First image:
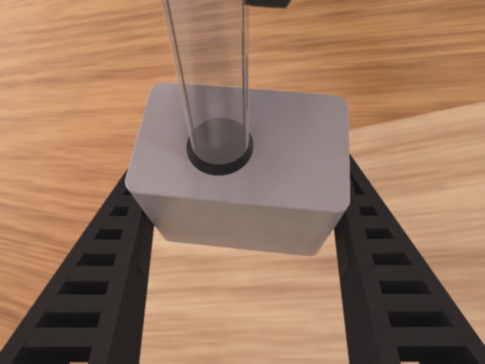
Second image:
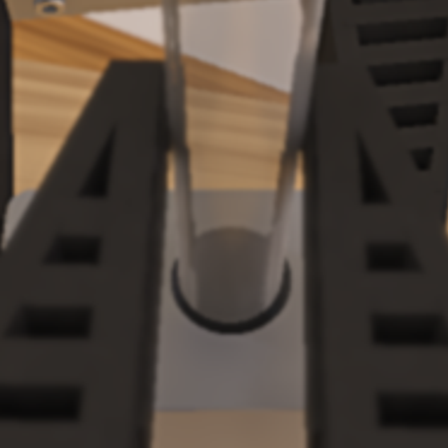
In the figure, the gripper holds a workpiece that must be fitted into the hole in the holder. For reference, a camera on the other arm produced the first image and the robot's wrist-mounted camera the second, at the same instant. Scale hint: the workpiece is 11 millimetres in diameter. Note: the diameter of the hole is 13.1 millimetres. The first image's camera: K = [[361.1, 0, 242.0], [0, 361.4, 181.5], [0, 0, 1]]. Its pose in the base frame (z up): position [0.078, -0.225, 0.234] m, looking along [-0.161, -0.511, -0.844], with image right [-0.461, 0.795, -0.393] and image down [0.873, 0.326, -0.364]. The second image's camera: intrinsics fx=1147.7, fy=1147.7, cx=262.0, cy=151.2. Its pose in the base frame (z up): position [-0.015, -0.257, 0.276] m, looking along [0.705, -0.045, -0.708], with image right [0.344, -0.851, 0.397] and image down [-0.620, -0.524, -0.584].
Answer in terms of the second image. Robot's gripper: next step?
Swing the workpiece's tail end 6 degrees away from the camera, pivoting on its leading end. Then slide it straight in.
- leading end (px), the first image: x=220, y=140
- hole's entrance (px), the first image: x=219, y=145
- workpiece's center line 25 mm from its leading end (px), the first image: x=207, y=22
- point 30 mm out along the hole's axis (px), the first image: x=201, y=14
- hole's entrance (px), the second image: x=231, y=279
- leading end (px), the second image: x=230, y=273
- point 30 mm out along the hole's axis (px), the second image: x=234, y=117
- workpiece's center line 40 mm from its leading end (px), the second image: x=238, y=78
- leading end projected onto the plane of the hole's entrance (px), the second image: x=229, y=280
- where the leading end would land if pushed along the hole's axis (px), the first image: x=220, y=145
